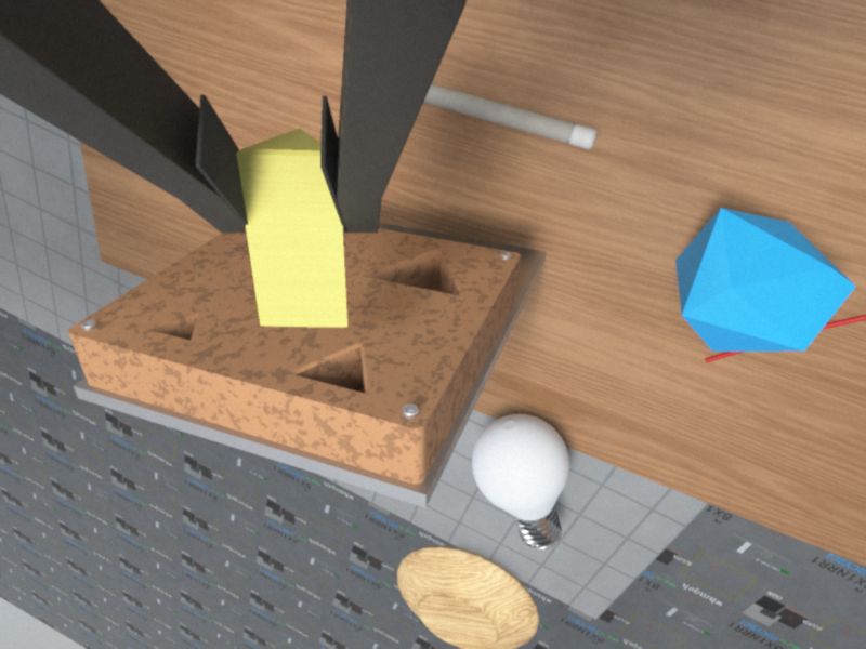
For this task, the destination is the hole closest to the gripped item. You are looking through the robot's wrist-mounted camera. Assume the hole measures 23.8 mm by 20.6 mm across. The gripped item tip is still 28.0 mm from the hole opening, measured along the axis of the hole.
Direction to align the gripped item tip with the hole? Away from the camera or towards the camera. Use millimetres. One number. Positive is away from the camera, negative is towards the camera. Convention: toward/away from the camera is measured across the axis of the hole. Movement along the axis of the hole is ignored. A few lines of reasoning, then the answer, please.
Tip at (308, 315), hole at (340, 368)
Gap along the axis ≈ 28.0 mm
Pushed straight in, it lands at (317, 397)
Its miss has a component of 26.1 px towards the camera
Scale that way ≈ 2.1 px/mm
Offset = 26.1 / 2.1 = 12.4 mm
=> 12.4
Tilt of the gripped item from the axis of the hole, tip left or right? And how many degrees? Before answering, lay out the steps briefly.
Tip at (308, 315)
30 mm back along its center line: (297, 207)
If it were straight, that would be at (295, 207)
The difference has a component of 2.7 px right
At about 4.37 px/mm, that's 2.7 / 4.37 = 0.6 mm
Its rear end leans asin(0.6 / 30) = 1° that way, so its tip points left
=> 1° left
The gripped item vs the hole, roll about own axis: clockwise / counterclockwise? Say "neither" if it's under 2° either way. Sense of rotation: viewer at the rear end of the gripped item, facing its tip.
counterclockwise
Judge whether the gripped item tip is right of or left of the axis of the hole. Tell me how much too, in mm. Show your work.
Tip at (308, 315), hole at (340, 368)
Gap along the axis ≈ 28.0 mm
Pushed straight in, it lands at (317, 397)
Its miss has a component of 25.1 px left
Scale that way ≈ 3.43 px/mm
Offset = 25.1 / 3.43 = 7.3 mm
=> 7.3 mm left
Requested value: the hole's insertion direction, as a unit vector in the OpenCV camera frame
[-0.01, 0.83, 0.55]
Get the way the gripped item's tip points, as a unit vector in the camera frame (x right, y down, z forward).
[-0.04, 0.83, 0.56]
